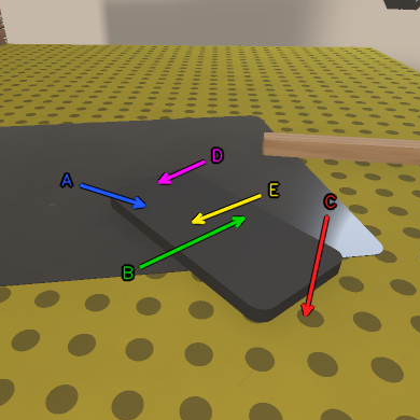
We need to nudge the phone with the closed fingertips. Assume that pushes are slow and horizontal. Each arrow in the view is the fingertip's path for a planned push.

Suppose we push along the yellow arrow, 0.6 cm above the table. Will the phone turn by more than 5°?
Yes
